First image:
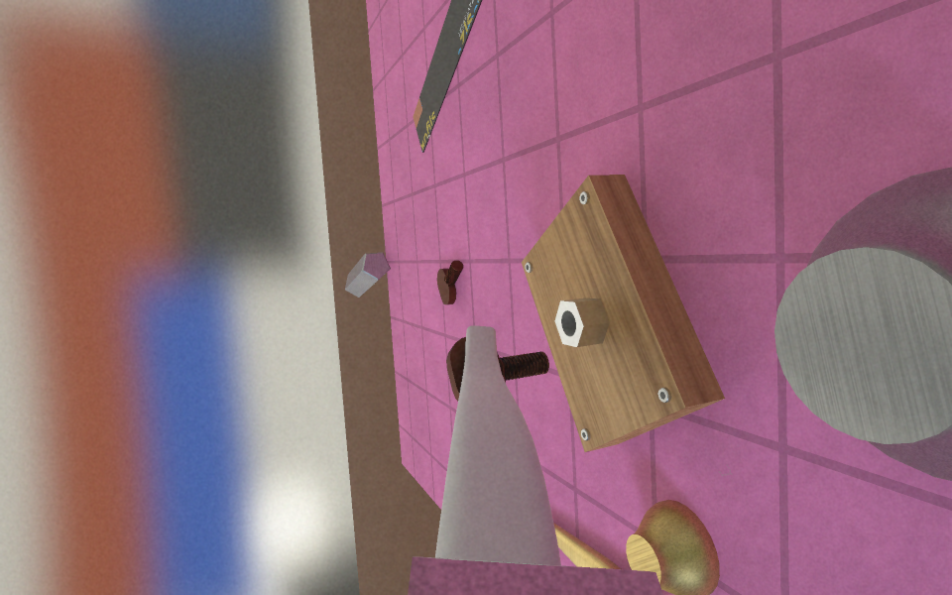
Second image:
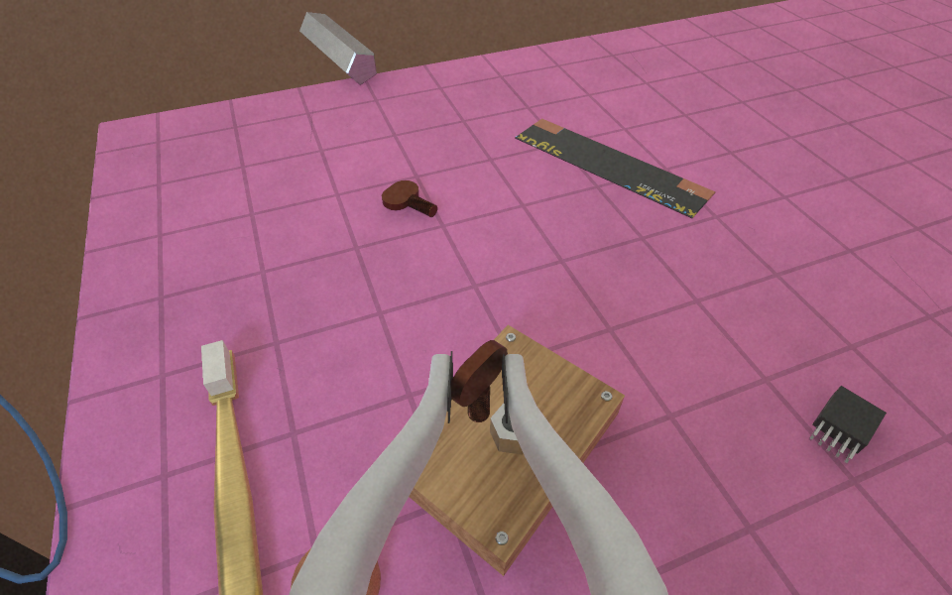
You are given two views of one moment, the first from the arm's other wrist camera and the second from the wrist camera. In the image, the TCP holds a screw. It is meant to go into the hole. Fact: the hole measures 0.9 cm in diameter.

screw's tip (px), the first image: (543, 362)
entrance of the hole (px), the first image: (568, 323)
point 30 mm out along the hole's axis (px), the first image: (488, 334)
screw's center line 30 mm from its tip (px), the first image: (462, 375)
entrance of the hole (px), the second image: (513, 421)
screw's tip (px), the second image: (478, 413)
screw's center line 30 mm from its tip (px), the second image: (478, 364)
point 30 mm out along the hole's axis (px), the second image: (518, 376)
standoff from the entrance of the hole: 8.6 mm
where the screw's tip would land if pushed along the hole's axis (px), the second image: (478, 425)
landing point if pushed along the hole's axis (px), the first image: (565, 359)
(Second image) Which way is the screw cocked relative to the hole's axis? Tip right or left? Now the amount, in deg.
0°
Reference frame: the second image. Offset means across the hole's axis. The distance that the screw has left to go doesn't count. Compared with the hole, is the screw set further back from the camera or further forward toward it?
Further forward
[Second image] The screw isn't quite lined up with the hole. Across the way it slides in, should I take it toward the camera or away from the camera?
away
